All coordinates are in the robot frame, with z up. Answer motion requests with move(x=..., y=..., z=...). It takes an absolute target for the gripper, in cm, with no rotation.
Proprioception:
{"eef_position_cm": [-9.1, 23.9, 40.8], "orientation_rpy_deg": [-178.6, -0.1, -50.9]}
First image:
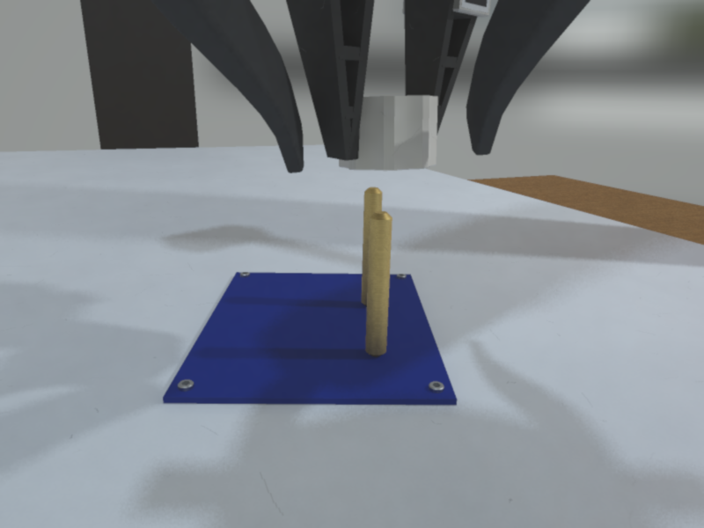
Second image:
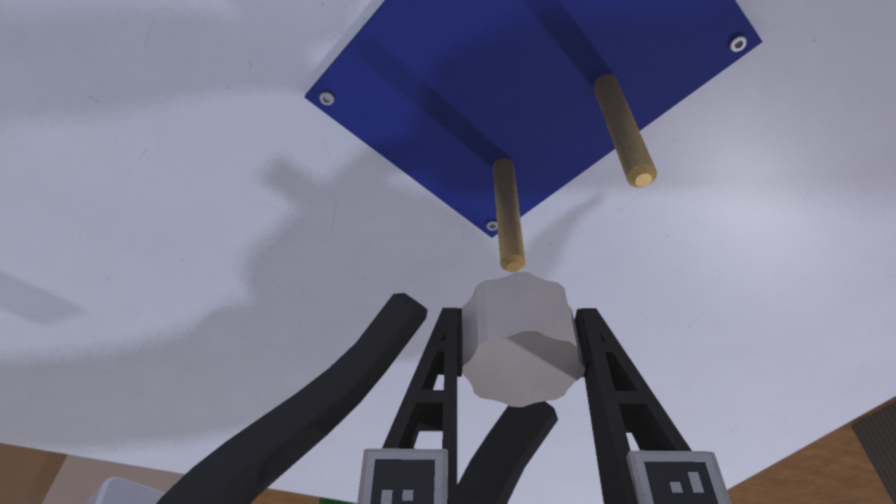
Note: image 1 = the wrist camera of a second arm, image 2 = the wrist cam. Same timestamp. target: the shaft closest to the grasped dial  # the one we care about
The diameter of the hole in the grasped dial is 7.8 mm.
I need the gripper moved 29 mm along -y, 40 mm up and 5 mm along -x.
move(x=-9.6, y=21.0, z=44.8)
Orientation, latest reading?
[-178.6, -0.1, -50.9]
